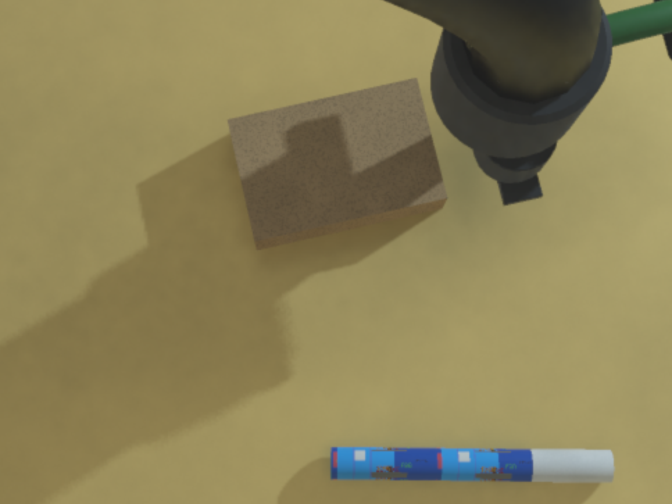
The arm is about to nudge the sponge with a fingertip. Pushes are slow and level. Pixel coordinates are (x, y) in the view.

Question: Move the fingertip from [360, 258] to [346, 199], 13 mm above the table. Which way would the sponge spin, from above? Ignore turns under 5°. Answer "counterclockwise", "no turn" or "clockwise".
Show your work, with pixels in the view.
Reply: In the view, it goes mostly up.
The center of mass is at [336, 164].
The push's line passes through the center of mass.
Pushing up, through the center of mass, slides it with almost no turn.
Answer: no turn
